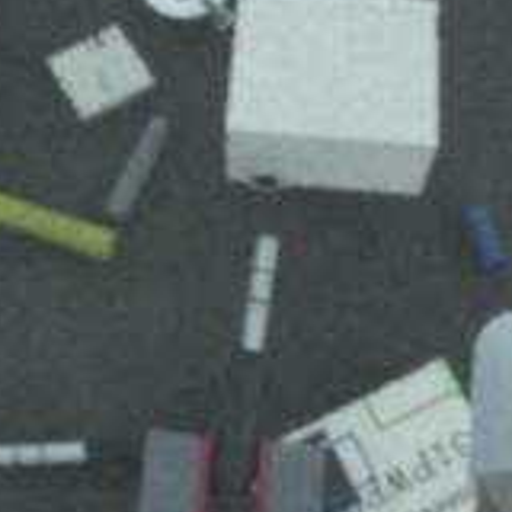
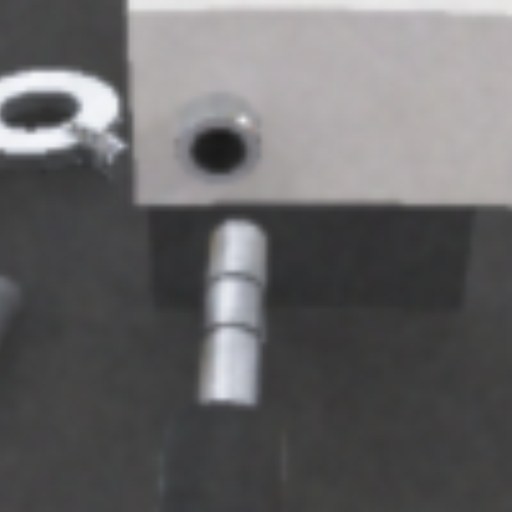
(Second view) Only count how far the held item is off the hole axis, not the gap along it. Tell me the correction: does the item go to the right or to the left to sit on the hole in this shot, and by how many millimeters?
To the left, 1.9 millimeters
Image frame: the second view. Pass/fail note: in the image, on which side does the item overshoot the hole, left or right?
Right
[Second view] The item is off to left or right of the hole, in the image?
Right
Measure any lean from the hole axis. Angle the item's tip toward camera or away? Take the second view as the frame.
away
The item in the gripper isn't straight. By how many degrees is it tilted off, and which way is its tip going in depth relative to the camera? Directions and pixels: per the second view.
7°, tip toward the camera
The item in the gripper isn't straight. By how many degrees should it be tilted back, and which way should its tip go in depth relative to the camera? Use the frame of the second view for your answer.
7°, tip away from the camera
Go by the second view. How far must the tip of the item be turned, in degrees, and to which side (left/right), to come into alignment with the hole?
4 degrees, left
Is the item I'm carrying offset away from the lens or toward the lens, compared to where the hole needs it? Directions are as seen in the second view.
It's offset away from the lens.
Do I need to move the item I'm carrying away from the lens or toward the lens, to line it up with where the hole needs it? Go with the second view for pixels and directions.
I need to move it toward the lens.
